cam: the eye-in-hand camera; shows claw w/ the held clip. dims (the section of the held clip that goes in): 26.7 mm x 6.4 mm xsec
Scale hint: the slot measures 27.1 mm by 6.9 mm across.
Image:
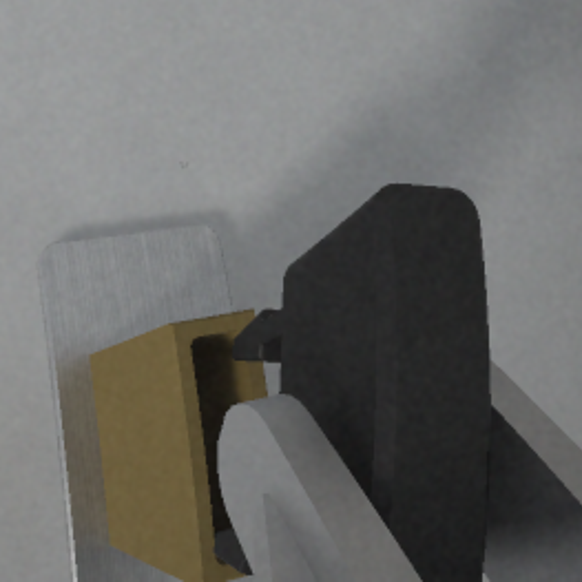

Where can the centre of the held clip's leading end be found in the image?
(253, 446)
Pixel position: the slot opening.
(232, 447)
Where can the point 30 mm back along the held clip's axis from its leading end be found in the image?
(390, 415)
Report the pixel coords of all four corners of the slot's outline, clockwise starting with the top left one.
(189, 338), (242, 328), (271, 552), (216, 567)
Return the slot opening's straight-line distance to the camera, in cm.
9.3 cm
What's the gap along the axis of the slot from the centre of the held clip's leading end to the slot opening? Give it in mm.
5.6 mm
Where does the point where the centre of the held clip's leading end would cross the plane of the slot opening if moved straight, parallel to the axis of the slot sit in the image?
(232, 446)
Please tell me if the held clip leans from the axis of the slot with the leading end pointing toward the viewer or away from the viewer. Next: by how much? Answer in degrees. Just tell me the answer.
away, 6°
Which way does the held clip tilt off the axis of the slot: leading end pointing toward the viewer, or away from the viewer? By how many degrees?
away, 6°
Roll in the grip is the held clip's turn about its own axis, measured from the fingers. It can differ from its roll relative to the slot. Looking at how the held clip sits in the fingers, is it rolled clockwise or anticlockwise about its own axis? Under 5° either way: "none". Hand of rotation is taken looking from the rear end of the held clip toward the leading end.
clockwise
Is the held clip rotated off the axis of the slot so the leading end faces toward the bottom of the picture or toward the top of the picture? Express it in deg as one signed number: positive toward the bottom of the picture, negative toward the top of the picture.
4
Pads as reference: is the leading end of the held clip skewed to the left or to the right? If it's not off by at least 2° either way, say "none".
right
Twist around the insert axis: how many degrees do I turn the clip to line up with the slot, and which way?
15°, counterclockwise
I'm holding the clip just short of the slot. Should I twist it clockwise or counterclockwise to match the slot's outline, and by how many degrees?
Counterclockwise, 15 degrees.
